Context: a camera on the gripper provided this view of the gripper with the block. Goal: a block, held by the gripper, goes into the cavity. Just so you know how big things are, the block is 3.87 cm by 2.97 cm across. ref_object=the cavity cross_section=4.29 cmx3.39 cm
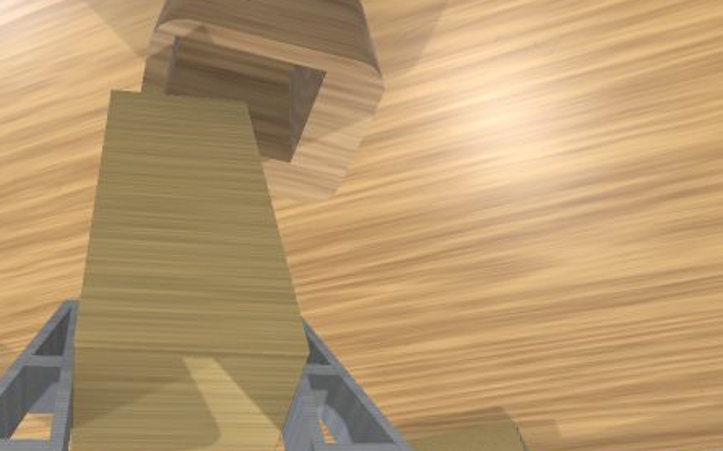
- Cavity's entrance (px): (236, 103)
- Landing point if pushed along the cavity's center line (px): (175, 130)

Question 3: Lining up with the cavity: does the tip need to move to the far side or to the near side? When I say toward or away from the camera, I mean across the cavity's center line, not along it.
Near side

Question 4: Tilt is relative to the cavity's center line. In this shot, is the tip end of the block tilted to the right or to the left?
It's tilted to the left.

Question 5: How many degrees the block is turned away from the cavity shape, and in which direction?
4° counterclockwise

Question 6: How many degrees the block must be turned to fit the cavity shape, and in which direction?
4° clockwise

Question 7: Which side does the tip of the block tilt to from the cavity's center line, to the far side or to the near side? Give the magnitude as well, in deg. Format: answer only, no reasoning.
Far side, 6 degrees

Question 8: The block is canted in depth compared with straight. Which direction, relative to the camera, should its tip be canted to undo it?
Toward the camera
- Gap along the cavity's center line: 4.4 mm
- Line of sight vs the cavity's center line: 33 degrees
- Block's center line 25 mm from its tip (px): (175, 188)
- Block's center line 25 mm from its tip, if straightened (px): (161, 194)

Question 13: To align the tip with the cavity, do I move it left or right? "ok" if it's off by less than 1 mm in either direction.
Right

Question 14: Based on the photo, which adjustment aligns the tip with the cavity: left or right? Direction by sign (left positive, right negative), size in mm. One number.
-16.5

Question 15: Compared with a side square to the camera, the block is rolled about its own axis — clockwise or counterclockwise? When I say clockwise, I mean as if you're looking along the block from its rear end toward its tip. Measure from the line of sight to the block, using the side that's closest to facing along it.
Clockwise
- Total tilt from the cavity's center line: 10 degrees
